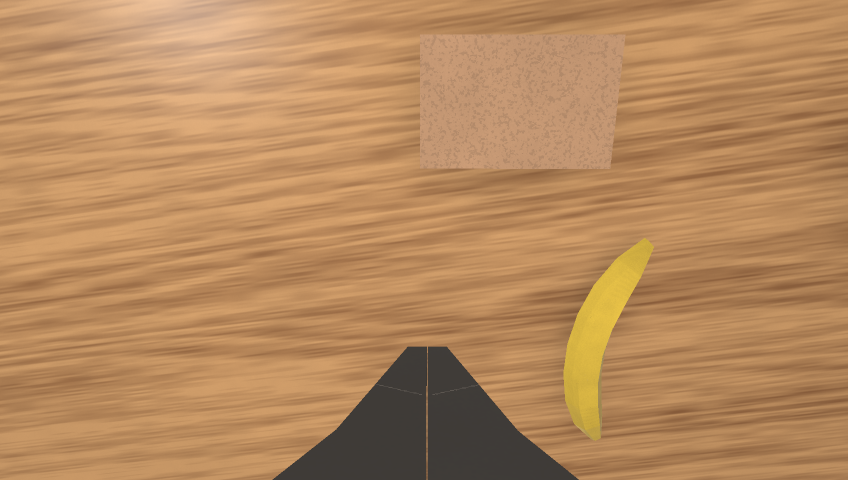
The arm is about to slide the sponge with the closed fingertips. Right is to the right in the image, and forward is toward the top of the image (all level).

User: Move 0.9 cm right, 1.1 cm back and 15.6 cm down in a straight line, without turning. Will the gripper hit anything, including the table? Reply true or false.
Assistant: false
